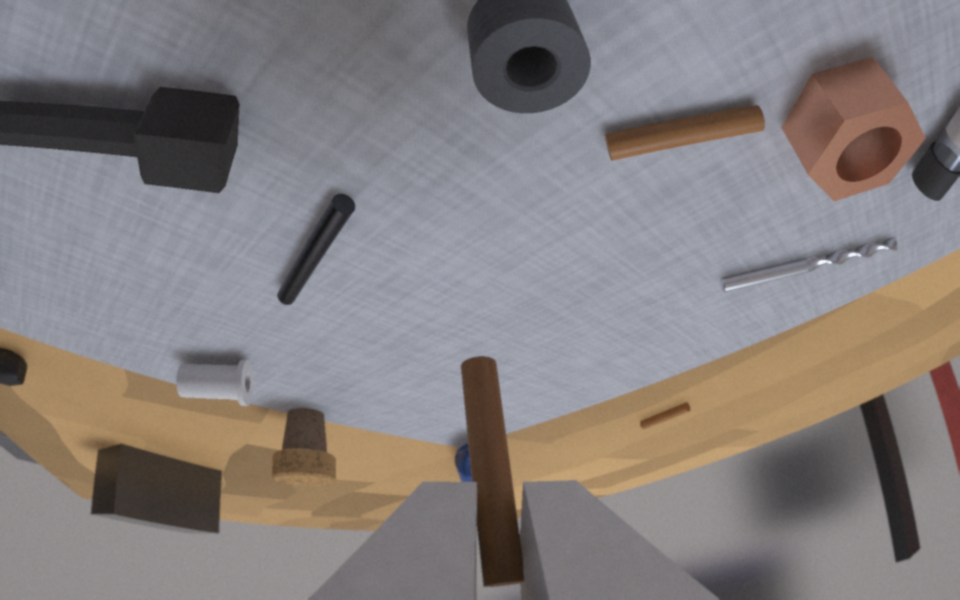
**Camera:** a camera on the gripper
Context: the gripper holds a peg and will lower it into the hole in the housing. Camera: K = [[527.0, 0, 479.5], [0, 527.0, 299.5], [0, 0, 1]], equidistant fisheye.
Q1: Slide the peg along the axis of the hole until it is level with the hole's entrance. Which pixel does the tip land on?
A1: [465, 199]

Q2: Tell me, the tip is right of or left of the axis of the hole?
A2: Left

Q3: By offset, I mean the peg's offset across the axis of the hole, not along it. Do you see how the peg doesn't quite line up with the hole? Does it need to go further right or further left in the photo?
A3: It needs to go further right.

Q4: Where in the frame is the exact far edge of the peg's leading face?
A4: [480, 373]

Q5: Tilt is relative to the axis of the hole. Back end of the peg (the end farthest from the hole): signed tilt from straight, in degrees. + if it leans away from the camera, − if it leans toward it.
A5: -6°

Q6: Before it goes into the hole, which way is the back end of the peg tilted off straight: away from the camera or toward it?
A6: The back end is tilted 6° toward the camera.

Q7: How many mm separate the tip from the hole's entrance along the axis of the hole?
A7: 31.3 mm

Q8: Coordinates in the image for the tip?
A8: [478, 365]

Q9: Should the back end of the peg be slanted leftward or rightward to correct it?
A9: It should be slanted leftward.

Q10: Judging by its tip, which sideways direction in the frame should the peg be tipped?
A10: Right

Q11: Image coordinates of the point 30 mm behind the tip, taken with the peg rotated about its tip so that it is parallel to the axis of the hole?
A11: [496, 576]

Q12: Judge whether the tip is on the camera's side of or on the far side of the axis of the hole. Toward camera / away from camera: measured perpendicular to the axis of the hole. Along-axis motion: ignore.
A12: Far side

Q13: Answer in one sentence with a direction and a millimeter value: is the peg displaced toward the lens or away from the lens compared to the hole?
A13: It is displaced 26.2 mm away from the lens.

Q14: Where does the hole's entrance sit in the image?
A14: [532, 69]

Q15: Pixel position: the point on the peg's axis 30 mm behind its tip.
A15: [503, 574]
